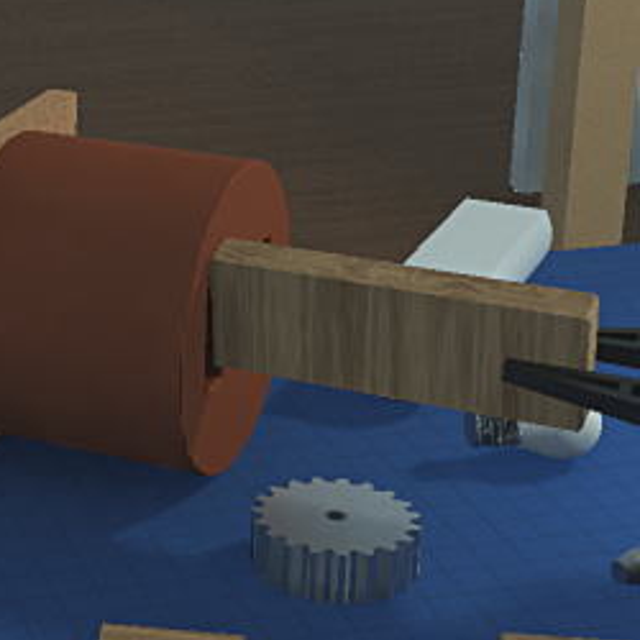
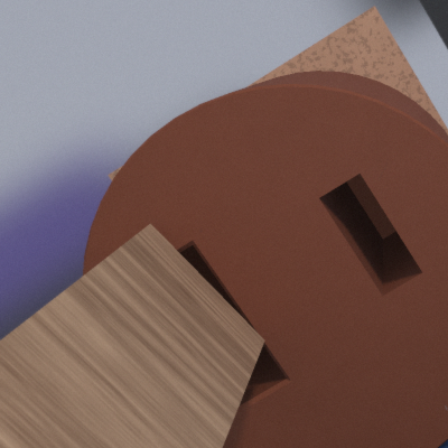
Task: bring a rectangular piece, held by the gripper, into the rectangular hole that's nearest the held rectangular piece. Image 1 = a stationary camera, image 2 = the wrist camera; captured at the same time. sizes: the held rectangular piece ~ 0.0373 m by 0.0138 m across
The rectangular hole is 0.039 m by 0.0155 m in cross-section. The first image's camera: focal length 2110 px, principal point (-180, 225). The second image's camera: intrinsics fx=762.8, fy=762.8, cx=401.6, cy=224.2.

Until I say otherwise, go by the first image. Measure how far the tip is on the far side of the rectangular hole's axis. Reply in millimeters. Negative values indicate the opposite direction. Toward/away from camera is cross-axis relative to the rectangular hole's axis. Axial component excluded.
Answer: -4.0

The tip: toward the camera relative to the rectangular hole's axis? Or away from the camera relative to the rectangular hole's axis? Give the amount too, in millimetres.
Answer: Toward, 4.0 mm

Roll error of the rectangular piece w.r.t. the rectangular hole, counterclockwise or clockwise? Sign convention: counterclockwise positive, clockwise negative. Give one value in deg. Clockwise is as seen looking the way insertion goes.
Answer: 9

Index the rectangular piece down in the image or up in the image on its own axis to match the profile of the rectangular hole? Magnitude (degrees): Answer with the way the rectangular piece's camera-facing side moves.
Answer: Up, 9°

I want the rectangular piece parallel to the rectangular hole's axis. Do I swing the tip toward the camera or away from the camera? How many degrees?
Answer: 0°

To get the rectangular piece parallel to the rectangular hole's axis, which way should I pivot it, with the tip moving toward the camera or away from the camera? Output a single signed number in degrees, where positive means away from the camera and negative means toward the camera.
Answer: 0

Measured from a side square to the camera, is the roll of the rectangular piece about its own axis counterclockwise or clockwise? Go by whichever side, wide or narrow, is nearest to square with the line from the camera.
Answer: Counterclockwise

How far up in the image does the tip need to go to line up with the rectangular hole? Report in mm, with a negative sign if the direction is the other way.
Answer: -8.3

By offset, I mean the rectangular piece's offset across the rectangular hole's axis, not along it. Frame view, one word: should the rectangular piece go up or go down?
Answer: down
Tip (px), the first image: (216, 301)
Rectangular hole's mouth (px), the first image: (215, 328)
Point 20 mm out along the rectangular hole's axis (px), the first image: (279, 339)
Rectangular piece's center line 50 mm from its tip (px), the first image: (380, 328)
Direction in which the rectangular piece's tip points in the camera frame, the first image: [-0.87, -0.14, 0.48]
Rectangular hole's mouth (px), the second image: (212, 331)
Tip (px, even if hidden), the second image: (188, 300)
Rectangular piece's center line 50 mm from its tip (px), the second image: (114, 398)
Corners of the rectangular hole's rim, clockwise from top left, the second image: (135, 280), (191, 245), (286, 380), (232, 411)
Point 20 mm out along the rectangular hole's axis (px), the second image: (191, 366)
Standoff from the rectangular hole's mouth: 0.2 mm
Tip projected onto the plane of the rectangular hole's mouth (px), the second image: (188, 300)
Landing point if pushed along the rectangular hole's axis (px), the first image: (216, 300)
